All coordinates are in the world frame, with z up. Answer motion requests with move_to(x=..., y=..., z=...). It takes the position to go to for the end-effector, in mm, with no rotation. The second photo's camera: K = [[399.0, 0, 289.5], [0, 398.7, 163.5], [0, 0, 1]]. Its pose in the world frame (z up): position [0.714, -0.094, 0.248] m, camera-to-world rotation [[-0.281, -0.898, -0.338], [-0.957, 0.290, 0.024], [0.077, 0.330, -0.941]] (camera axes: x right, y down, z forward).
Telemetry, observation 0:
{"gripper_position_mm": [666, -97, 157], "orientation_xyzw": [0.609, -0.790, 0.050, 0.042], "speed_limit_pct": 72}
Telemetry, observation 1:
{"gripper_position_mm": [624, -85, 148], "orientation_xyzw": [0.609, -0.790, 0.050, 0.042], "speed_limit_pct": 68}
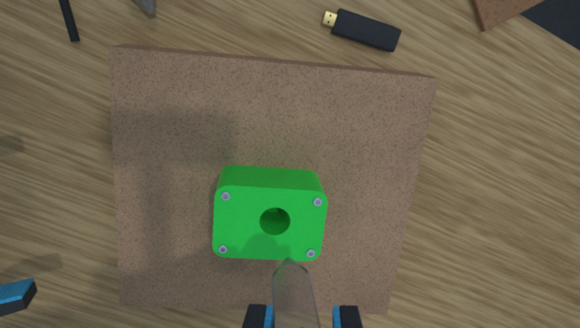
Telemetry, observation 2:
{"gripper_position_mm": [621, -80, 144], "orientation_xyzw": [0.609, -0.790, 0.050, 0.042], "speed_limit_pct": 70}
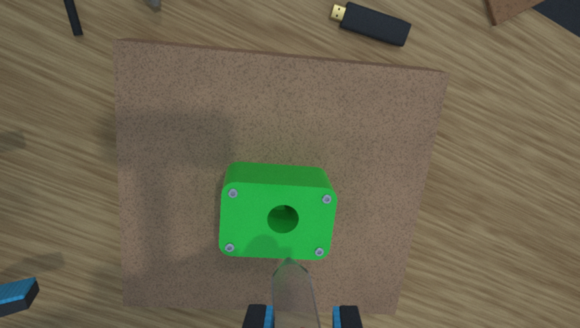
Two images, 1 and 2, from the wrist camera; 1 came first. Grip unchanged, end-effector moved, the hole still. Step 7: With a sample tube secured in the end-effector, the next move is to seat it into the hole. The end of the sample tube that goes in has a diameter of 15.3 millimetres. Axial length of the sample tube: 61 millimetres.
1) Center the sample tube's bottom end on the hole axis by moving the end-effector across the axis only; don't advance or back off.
move_to(x=621, y=-80, z=144)
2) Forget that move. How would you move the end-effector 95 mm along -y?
move_to(x=621, y=-175, z=144)
